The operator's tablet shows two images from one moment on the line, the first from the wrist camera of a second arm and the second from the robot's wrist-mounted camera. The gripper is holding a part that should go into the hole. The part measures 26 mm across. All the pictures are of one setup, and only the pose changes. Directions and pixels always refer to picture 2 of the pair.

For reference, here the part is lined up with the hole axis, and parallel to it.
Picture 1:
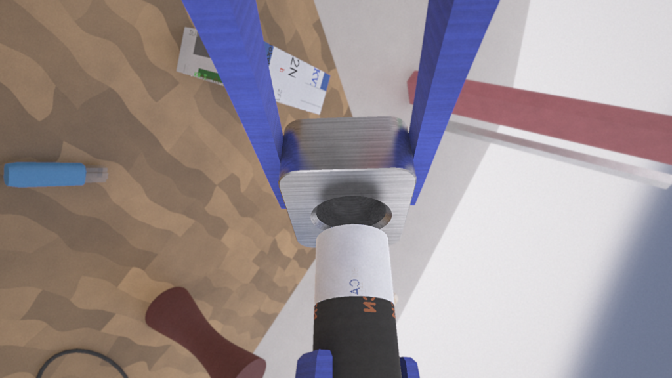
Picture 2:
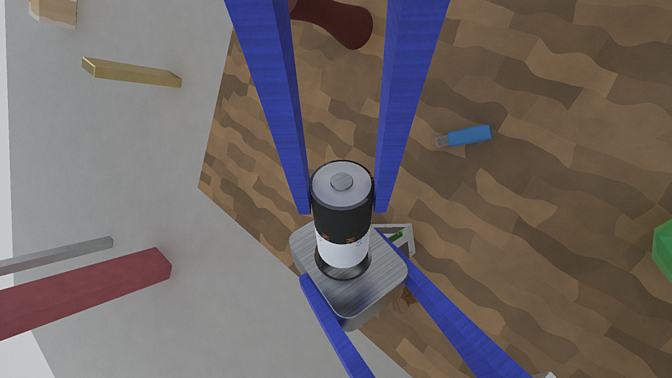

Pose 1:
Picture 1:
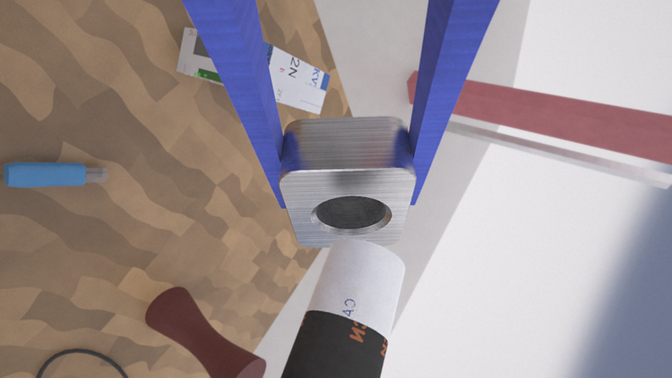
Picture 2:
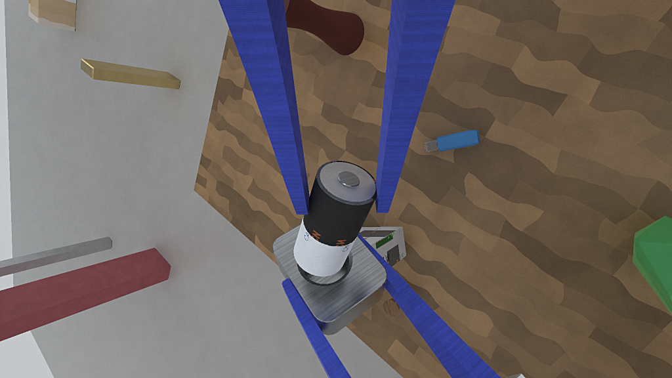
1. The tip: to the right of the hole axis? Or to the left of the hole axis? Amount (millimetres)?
Left, 3 mm
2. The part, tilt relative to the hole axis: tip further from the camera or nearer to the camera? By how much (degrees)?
Nearer, 7°
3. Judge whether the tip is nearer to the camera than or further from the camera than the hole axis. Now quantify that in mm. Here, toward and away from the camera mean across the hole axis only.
Nearer, 6 mm
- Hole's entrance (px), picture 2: [324, 259]

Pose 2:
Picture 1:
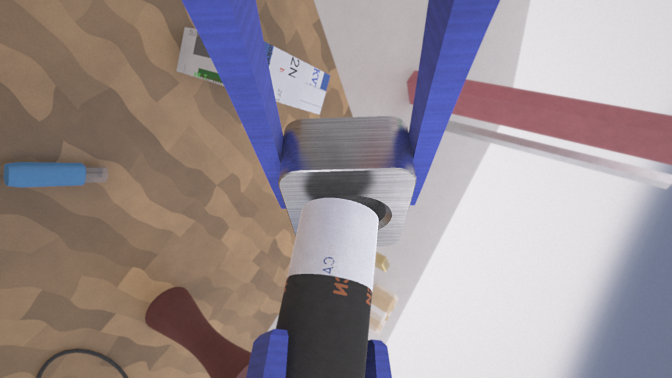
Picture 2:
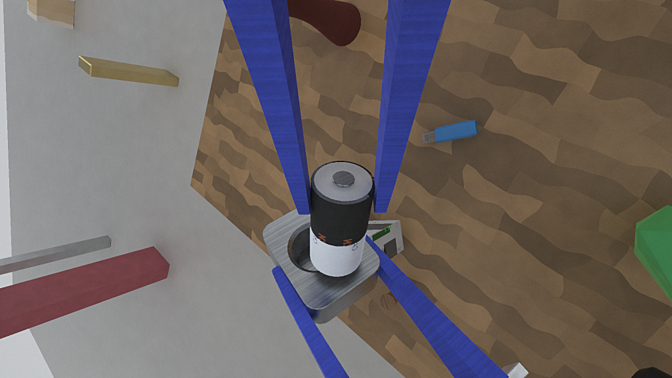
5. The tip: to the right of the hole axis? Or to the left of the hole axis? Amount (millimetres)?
Right, 10 mm
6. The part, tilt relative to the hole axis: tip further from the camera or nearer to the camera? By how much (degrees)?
Nearer, 7°
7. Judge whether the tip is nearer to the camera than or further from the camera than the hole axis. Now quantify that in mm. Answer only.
Nearer, 10 mm
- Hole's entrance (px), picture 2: [316, 245]

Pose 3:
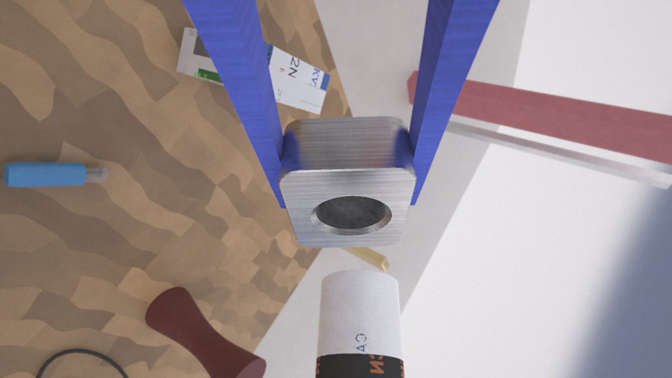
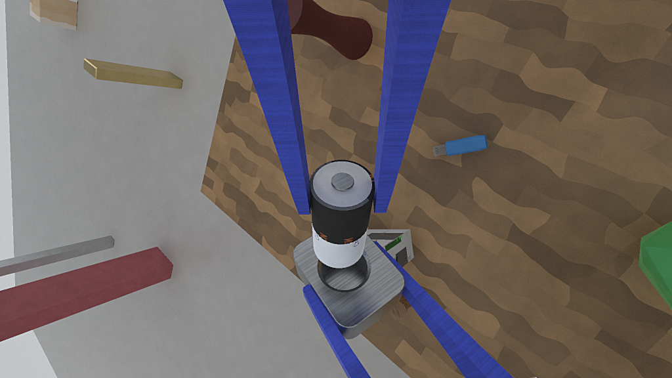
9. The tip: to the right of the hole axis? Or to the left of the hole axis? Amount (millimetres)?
Left, 3 mm
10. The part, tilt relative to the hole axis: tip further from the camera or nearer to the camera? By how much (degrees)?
0°
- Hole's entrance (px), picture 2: [344, 265]

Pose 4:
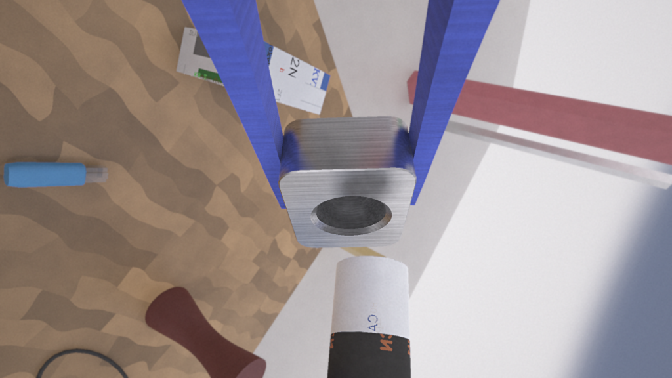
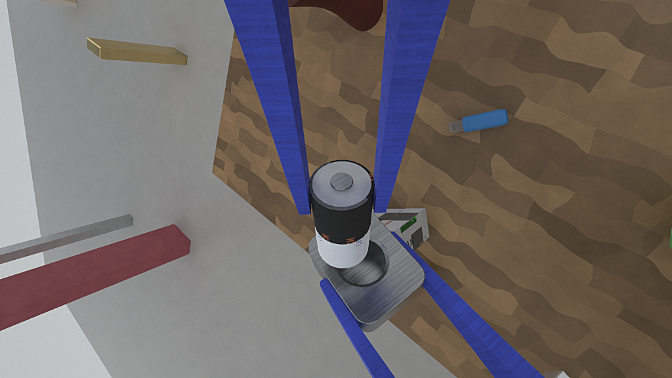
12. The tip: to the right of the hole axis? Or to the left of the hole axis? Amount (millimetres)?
Left, 9 mm
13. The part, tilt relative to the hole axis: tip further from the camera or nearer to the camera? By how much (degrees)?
Nearer, 5°
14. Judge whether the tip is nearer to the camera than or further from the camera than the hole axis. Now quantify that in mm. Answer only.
Further, 2 mm
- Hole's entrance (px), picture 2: [361, 259]

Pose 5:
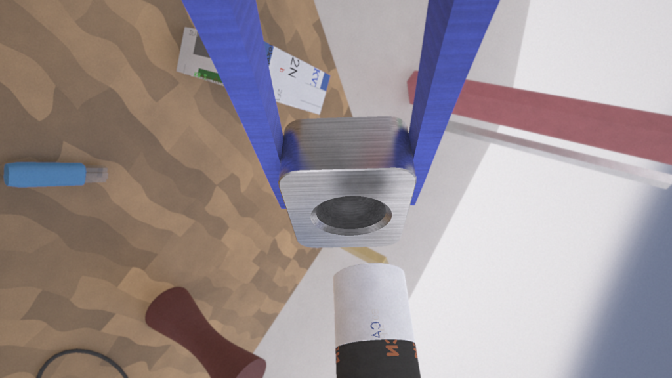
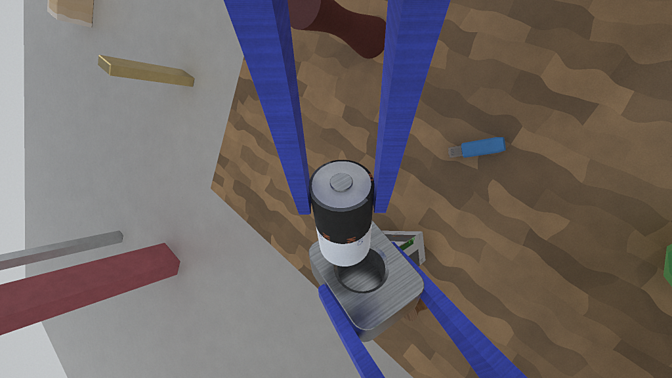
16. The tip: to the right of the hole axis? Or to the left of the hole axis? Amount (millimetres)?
Left, 9 mm
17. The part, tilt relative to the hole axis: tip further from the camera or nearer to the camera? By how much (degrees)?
Further, 2°
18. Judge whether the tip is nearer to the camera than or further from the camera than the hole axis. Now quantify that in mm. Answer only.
Further, 3 mm
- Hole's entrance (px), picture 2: [361, 266]
